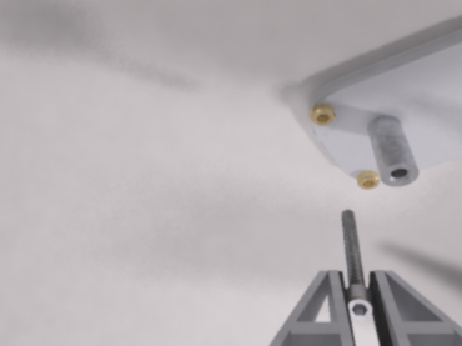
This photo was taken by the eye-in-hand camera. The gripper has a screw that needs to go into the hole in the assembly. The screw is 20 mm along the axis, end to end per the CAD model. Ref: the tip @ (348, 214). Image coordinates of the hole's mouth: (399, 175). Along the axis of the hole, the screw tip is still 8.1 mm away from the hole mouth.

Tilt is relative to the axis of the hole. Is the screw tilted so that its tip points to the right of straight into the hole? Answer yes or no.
yes

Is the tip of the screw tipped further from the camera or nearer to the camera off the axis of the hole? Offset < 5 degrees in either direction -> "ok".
Further

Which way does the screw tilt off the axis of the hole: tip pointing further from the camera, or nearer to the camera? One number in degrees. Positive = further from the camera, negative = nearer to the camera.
20

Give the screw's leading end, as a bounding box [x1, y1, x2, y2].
[341, 208, 355, 220]

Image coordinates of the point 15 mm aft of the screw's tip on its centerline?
(356, 282)

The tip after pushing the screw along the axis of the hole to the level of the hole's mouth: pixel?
(341, 178)
